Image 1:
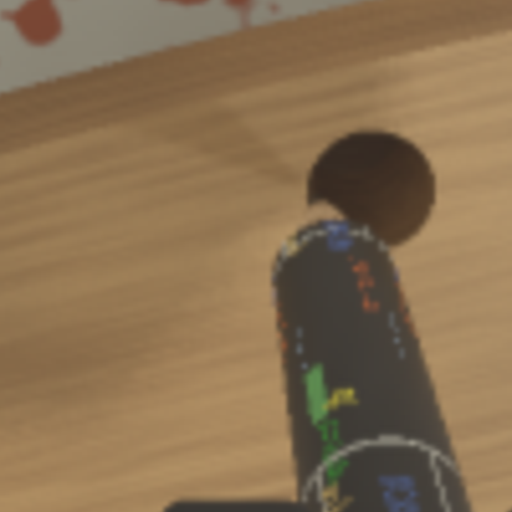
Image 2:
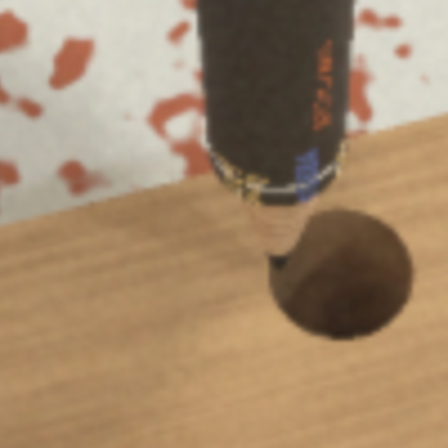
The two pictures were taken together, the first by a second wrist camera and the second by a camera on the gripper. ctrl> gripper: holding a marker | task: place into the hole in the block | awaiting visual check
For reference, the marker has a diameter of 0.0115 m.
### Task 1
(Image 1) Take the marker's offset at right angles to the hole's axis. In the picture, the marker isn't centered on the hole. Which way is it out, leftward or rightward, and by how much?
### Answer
Leftward, 6 mm

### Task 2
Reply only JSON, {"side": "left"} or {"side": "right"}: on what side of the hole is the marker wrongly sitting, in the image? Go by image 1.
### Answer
{"side": "left"}

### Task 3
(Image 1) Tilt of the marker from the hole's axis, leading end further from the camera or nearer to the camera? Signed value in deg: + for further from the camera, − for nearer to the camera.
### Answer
0
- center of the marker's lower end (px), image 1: (316, 200)
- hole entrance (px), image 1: (371, 192)
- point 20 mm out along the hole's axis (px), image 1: (392, 257)
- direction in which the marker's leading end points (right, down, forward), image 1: [-0.06, -0.53, 0.85]
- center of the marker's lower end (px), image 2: (278, 265)
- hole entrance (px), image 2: (340, 273)
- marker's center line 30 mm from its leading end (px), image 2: (276, 96)
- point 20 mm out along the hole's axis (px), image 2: (347, 170)
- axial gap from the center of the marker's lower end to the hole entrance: 2 mm
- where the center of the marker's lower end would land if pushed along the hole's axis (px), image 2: (278, 277)
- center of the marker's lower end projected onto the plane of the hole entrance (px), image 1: (315, 193)

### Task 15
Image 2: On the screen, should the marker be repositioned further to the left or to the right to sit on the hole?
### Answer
It should be repositioned further to the right.

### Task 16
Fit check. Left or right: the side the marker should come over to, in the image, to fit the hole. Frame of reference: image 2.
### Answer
Right
